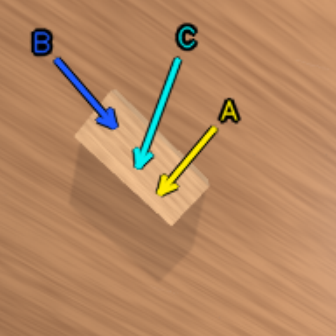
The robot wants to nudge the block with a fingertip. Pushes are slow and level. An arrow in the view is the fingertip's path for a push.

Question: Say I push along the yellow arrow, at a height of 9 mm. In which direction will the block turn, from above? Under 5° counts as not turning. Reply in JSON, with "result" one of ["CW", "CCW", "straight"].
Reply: {"result": "CW"}
